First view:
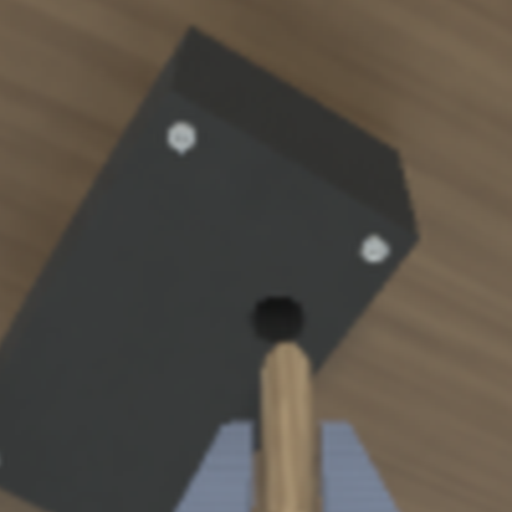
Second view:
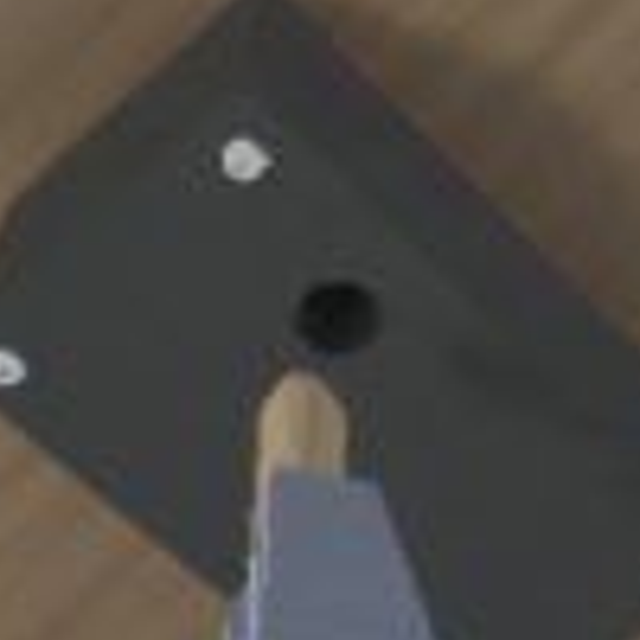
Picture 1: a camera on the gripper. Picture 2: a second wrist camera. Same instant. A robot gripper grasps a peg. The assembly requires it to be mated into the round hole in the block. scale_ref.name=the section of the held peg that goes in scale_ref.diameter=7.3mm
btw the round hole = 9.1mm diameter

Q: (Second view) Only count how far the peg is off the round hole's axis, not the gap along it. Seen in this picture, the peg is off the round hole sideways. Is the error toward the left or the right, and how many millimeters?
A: Toward the left, 3.6 mm
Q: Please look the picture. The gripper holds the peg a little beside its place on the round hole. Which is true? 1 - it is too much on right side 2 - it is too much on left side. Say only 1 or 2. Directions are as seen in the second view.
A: 2
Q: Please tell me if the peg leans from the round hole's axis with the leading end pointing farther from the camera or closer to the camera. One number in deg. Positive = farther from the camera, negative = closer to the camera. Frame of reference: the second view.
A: 0
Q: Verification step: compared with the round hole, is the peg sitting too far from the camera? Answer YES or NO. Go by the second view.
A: NO
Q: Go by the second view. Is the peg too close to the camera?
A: Yes.
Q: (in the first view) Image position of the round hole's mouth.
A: [277, 321]
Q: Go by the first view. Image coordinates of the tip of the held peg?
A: [286, 354]
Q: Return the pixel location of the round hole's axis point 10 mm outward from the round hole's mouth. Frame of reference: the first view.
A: [277, 351]
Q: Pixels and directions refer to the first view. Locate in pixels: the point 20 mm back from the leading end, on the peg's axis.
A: [286, 428]
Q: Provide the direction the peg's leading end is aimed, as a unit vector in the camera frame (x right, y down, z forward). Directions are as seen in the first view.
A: [-0.02, -0.55, 0.83]
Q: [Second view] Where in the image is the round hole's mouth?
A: [339, 320]
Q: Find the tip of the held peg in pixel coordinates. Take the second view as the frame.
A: [302, 393]
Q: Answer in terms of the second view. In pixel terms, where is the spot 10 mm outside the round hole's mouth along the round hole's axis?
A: [340, 370]
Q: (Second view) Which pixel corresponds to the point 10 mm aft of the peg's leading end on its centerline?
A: [300, 454]
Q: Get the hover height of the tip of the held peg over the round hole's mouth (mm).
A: 18.0
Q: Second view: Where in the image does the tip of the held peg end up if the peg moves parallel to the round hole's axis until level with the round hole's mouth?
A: [304, 300]
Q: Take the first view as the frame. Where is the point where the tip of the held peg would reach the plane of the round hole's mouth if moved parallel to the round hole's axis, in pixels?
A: [286, 299]
